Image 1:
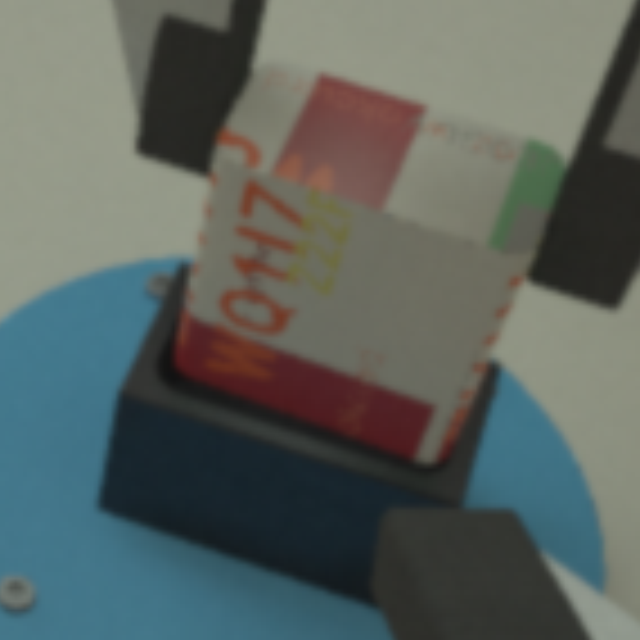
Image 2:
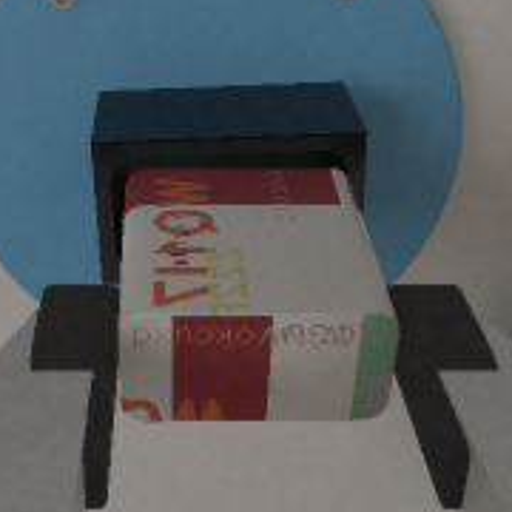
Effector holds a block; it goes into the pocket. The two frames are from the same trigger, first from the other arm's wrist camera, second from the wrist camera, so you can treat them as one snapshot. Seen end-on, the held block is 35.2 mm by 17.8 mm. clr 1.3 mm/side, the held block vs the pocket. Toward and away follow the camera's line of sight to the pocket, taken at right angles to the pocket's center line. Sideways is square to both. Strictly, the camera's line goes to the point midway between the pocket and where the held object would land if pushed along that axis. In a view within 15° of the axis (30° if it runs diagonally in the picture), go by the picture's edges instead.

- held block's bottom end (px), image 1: (324, 366)
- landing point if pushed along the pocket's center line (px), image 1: (320, 378)
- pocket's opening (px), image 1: (313, 376)
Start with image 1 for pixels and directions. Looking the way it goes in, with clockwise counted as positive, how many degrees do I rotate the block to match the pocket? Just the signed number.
-2
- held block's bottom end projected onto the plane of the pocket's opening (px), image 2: (235, 211)
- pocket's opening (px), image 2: (229, 212)
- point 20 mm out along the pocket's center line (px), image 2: (238, 275)
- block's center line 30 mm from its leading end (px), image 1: (376, 198)
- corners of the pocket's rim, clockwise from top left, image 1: (194, 278), (478, 368), (444, 483), (145, 383)
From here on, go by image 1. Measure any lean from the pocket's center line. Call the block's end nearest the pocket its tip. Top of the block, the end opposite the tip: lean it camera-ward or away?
Away
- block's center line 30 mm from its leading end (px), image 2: (252, 335)
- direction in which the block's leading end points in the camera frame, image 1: [-0.01, 0.60, 0.80]
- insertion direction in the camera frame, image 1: [-0.03, 0.66, 0.75]
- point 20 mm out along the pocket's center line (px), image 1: (348, 260)
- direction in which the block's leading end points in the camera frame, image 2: [-0.01, -0.53, 0.85]
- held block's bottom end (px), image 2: (236, 217)
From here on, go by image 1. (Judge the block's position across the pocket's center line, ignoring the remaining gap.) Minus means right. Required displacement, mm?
1.0 mm
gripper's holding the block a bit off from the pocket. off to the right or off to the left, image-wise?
to the right
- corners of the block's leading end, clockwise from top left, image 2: (125, 169), (352, 168), (341, 263), (127, 264)
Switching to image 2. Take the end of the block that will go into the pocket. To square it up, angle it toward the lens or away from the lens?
Away from the lens
